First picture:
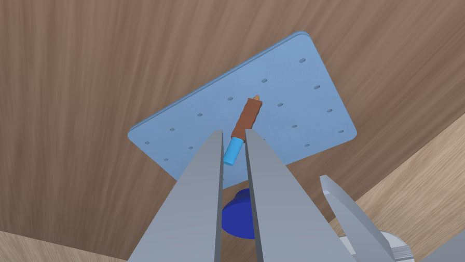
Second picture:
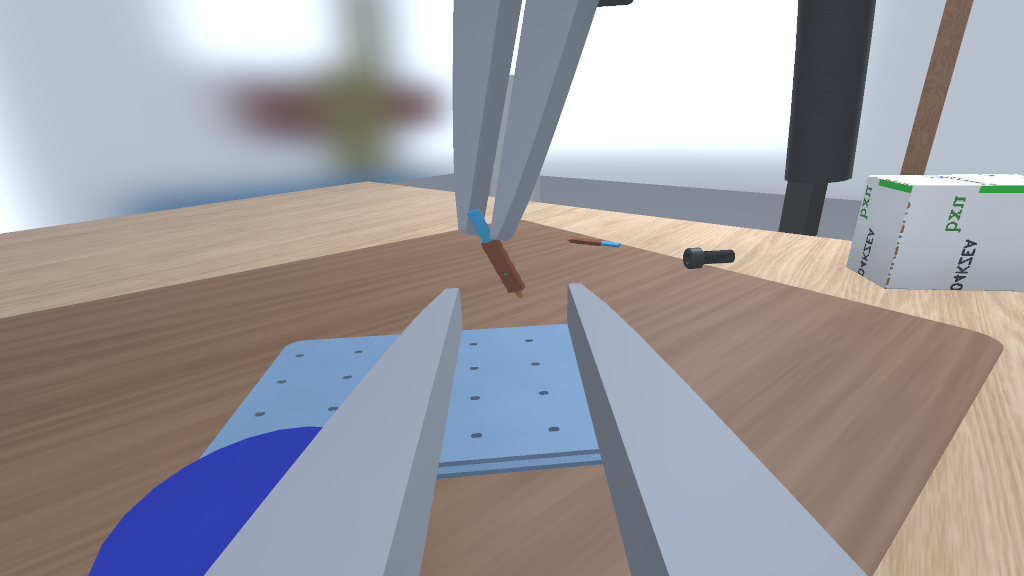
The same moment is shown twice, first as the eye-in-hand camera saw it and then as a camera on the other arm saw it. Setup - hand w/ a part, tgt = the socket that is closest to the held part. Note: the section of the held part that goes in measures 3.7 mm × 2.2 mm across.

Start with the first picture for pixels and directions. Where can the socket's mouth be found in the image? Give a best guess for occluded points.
(264, 80)

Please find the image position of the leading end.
(257, 95)

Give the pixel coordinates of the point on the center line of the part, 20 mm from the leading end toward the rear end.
(246, 121)

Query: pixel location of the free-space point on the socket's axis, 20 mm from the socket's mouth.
(265, 97)

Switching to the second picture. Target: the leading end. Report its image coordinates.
(521, 297)

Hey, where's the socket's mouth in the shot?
(528, 340)

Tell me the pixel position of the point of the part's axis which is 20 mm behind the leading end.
(502, 263)

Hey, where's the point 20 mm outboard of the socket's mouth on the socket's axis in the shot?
(528, 303)

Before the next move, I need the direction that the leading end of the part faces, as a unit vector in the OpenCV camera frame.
[0.45, 0.79, 0.41]

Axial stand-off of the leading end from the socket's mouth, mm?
21.5 mm

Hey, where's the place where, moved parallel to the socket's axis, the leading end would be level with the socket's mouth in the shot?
(522, 337)

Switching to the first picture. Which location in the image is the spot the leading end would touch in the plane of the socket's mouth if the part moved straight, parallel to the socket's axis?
(257, 77)

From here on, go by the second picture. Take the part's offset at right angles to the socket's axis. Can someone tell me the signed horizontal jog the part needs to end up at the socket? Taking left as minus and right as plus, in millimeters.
+3.4 mm

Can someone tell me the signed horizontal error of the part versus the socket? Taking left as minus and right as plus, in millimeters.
-3.4 mm

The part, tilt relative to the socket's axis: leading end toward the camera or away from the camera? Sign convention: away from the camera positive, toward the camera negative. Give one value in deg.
7

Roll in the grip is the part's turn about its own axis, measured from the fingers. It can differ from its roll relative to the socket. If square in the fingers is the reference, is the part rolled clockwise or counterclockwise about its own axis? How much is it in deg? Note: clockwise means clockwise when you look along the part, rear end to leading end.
Hard to tell from this view: probably between 1 deg clockwise and 47 deg counterclockwise. A closer look or another angle would help.

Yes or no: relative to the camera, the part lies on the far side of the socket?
Yes

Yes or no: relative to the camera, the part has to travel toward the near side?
Yes

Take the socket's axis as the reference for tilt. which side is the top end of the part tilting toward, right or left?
left

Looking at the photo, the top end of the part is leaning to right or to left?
left

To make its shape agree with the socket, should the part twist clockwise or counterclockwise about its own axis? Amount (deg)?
Hard to tell from this view: somewhere between 9 deg counterclockwise and 57 deg counterclockwise. A closer look or another angle would help.

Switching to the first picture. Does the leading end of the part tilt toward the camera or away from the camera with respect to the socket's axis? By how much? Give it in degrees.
toward, 16 deg

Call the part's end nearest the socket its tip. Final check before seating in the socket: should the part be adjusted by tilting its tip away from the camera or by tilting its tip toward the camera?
It should be adjusted by tilting its tip 16° away from the camera.
